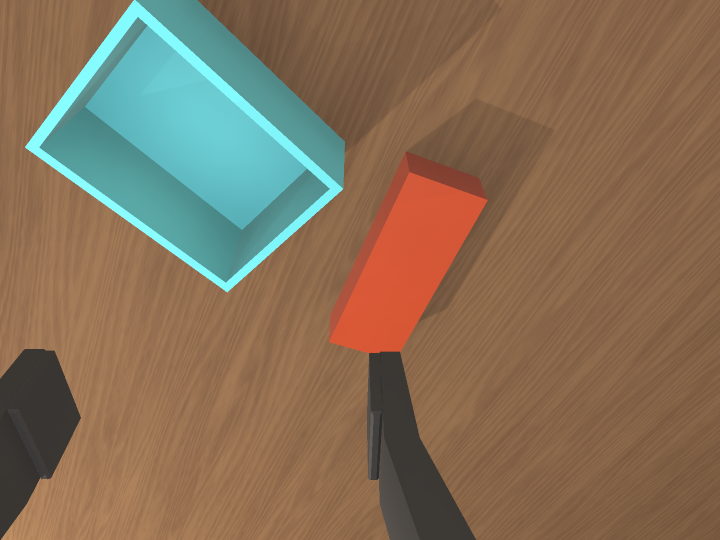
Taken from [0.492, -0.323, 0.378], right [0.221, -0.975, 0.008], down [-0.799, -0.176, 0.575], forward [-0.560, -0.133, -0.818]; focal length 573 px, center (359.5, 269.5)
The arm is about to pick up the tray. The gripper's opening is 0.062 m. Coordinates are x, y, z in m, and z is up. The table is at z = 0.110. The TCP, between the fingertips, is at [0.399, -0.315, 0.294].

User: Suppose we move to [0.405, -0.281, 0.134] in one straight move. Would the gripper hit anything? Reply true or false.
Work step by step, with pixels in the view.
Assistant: Path of the gripper's tip: [219, 385] to [211, 84]
Height above the table: 0.184 m to 0.024 m
After 0.157 m, a finger hits the tray at [90, 79].
Answer: true

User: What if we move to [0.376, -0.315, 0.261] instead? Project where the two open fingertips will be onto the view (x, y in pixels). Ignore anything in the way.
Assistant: [123, 354] and [346, 355]

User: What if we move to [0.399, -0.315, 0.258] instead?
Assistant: [125, 282] and [365, 284]

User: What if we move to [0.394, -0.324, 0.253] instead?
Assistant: [166, 290] and [393, 292]
